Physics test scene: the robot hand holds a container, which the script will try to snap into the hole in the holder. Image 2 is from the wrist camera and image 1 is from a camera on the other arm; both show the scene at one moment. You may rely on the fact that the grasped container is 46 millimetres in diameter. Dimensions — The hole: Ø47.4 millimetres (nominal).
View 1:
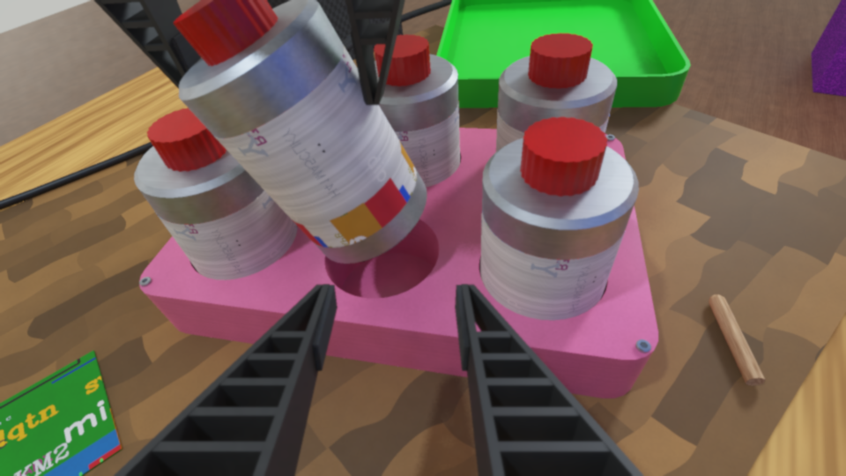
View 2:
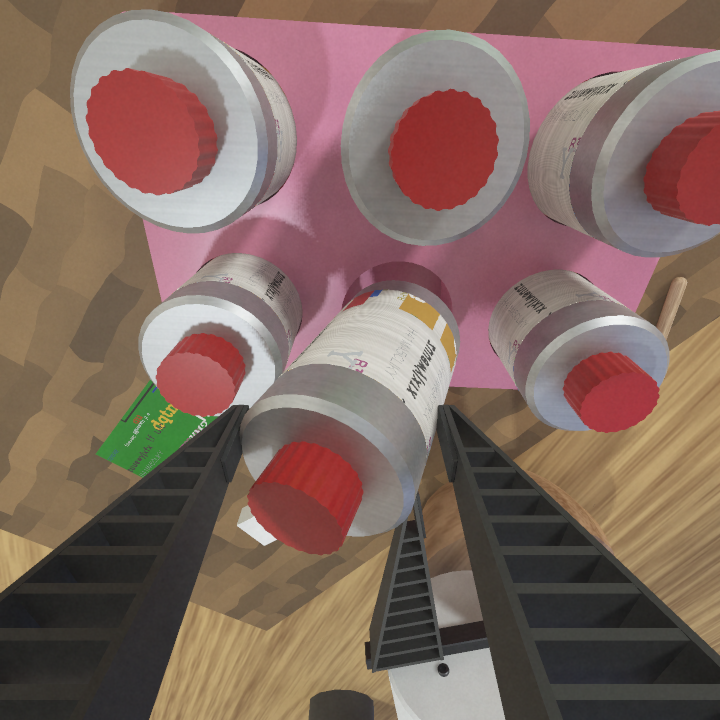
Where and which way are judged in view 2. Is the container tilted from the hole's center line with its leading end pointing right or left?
right
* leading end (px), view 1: [374, 218]
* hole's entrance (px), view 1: [381, 251]
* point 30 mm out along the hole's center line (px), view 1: [369, 195]
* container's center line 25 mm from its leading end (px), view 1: [338, 169]
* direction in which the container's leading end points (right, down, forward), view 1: [0.43, 0.64, 0.64]
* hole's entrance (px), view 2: [396, 316]
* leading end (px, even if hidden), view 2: [400, 335]
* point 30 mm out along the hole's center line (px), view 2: [402, 350]
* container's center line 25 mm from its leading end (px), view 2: [380, 370]
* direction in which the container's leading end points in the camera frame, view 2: [0.34, -0.52, 0.78]
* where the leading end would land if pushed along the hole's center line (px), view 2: [396, 315]
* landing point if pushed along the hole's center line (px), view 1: [381, 250]
